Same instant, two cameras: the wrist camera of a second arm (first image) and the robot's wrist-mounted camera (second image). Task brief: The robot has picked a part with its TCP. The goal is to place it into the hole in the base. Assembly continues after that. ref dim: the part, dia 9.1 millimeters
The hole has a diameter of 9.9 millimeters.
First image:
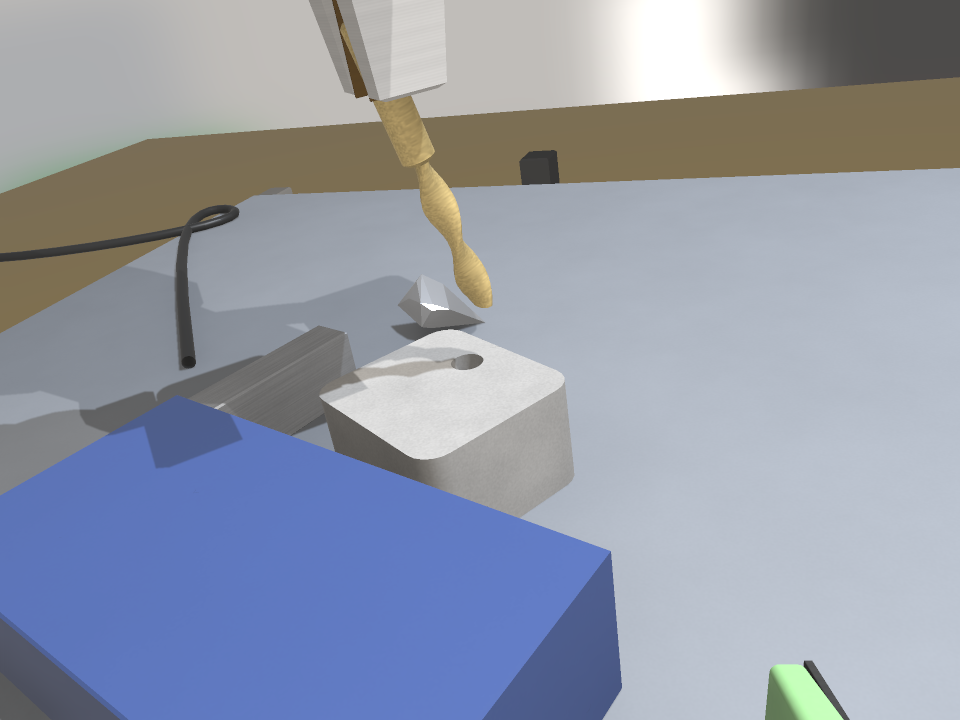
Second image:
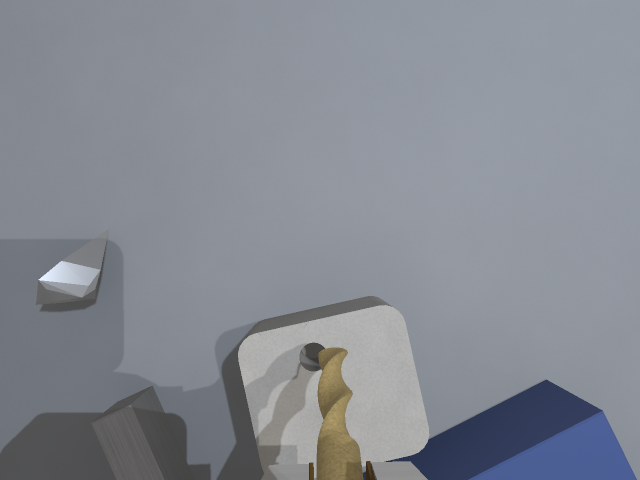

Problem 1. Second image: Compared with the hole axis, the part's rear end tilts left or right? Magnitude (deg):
Left, 1°
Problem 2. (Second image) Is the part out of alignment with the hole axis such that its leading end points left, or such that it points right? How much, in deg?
Right, 1°
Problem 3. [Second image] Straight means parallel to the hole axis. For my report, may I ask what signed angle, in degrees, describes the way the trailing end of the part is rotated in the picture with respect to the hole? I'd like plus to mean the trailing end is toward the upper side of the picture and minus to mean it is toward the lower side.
-14°
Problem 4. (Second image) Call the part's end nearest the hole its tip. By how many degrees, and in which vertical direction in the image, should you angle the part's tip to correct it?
14° down
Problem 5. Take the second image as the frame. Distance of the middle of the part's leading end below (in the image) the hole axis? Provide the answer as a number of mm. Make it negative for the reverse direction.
-5.5
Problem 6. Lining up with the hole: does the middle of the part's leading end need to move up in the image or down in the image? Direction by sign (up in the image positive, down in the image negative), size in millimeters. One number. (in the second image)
-5.5
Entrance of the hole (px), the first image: x=467, y=361
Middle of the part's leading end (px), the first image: x=482, y=302
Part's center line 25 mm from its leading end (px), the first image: x=448, y=226
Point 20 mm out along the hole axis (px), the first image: x=456, y=301
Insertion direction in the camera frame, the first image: [0.14, 0.87, 0.47]
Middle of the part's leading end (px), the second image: x=333, y=353
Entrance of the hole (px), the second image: x=313, y=357
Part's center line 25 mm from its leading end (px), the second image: x=335, y=399
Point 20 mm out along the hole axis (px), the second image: x=314, y=372
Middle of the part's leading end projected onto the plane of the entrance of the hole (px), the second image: x=330, y=341
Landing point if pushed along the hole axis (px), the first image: x=491, y=362
